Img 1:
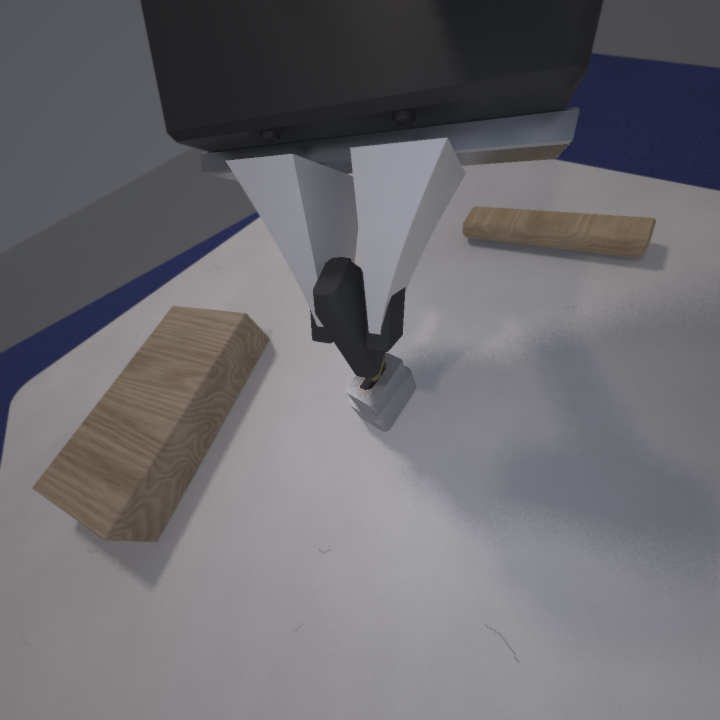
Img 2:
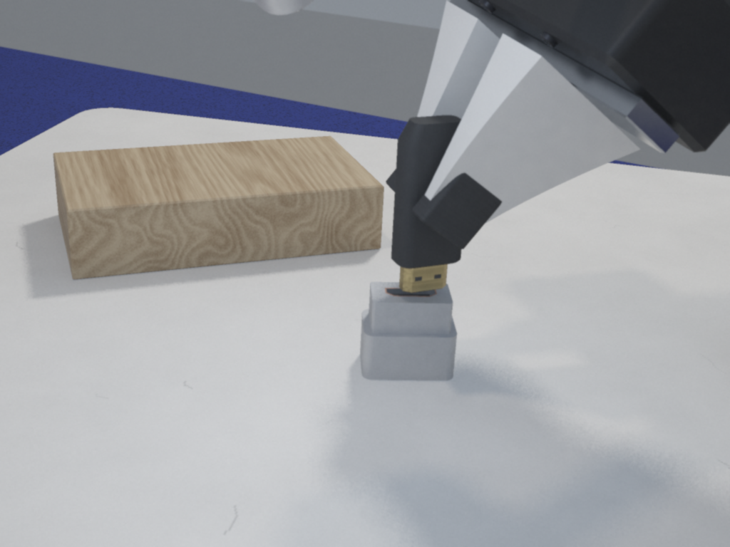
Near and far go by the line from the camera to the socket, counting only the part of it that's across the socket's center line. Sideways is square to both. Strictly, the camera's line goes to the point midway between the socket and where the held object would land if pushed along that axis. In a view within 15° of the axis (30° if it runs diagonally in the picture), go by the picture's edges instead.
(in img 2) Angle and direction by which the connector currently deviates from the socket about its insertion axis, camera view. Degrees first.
18° counterclockwise
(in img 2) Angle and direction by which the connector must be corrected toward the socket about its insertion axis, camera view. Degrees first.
18° clockwise
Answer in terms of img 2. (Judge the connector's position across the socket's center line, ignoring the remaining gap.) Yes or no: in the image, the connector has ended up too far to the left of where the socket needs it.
No
